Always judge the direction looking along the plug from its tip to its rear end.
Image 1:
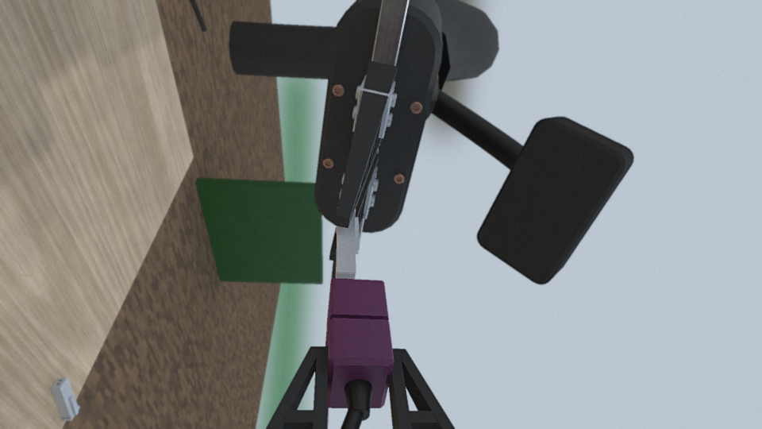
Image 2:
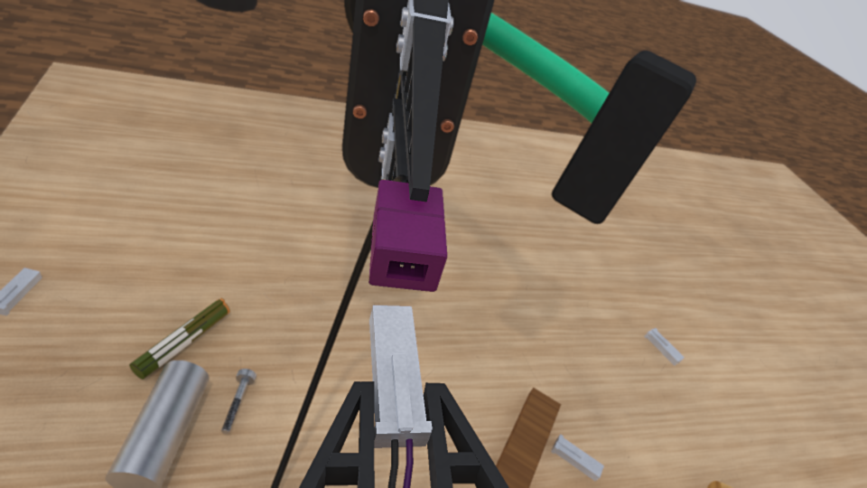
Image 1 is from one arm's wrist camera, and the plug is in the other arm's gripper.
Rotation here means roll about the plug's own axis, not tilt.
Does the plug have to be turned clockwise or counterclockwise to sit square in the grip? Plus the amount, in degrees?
Clockwise, 4°
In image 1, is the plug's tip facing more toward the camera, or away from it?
Toward
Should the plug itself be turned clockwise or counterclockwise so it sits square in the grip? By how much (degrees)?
Clockwise, 4°
